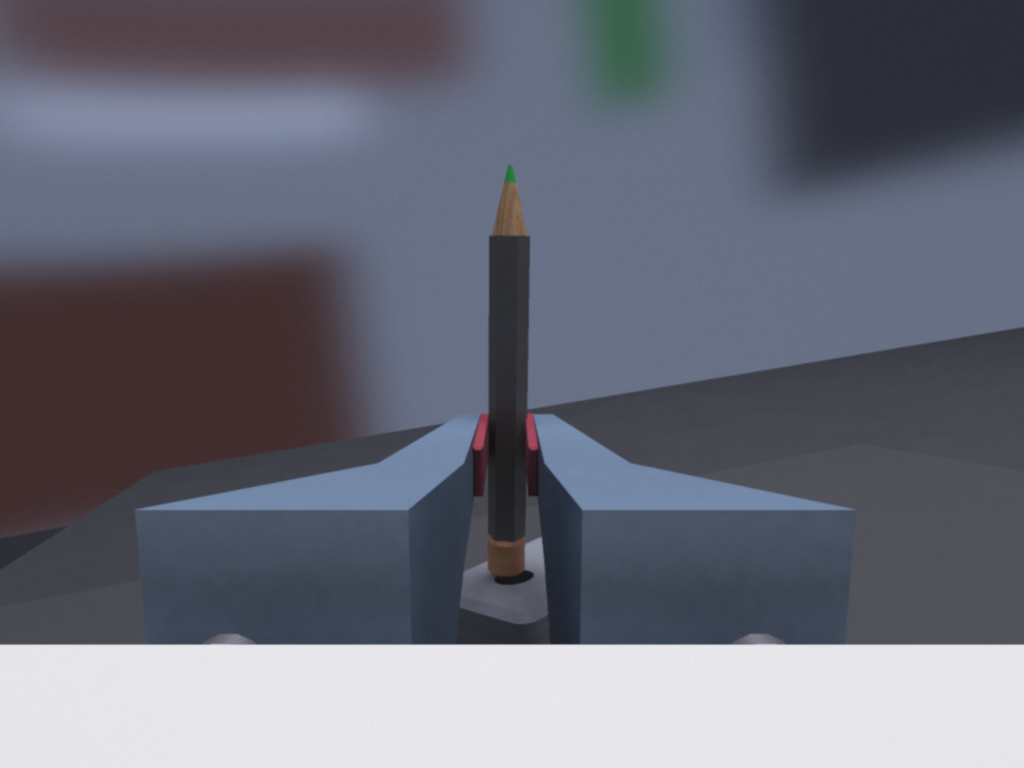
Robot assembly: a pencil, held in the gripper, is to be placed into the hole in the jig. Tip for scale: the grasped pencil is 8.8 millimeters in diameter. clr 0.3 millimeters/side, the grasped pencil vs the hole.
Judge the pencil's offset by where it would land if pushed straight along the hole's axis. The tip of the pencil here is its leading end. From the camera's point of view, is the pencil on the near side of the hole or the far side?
The far side.
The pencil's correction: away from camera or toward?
Toward the camera.
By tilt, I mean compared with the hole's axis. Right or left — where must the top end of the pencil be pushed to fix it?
It must be pushed to the left.
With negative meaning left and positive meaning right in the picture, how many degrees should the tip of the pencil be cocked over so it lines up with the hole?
8°
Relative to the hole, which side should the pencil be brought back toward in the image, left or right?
Right
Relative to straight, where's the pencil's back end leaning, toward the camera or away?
It's leaning toward the camera.
